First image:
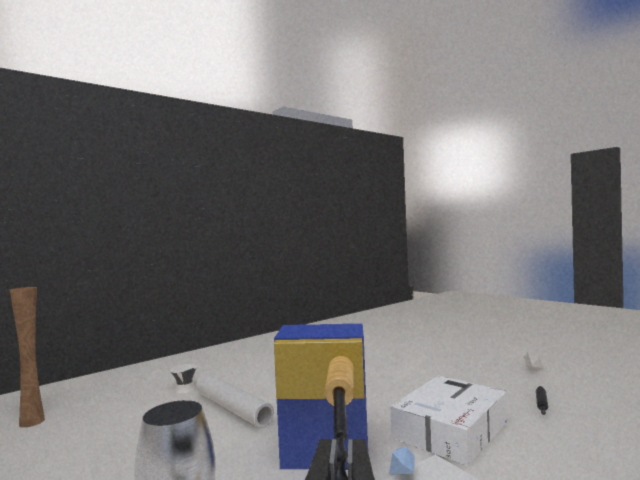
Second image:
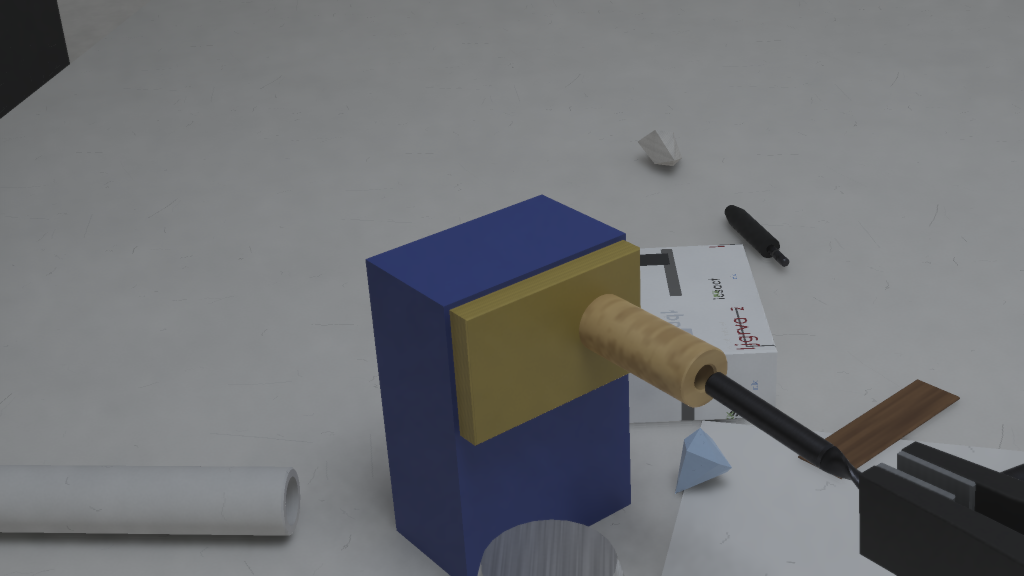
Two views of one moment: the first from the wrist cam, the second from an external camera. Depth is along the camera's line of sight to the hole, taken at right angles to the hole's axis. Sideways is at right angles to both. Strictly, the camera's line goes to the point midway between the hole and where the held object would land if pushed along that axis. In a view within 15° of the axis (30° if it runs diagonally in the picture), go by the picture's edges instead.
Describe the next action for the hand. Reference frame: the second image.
Swing the held drill bit's rear end 4.1° toward the top of the picture and 7.4° toward the viewer, pivoting on its leading end. Then push it straight in.
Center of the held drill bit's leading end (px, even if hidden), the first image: (339, 394)
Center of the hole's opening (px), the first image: (339, 392)
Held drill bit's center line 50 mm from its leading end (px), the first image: (341, 459)
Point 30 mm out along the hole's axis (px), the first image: (336, 418)
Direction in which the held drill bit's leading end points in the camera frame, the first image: [0.02, -0.17, 0.99]
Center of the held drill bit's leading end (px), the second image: (712, 382)
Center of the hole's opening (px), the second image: (705, 378)
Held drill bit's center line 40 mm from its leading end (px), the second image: (843, 467)
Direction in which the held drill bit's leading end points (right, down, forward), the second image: [-0.65, -0.44, 0.62]
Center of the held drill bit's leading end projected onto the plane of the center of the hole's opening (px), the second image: (705, 378)
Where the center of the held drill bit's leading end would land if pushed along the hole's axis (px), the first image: (339, 392)
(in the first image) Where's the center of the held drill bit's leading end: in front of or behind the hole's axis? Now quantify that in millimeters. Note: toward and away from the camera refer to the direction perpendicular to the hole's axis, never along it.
0 mm
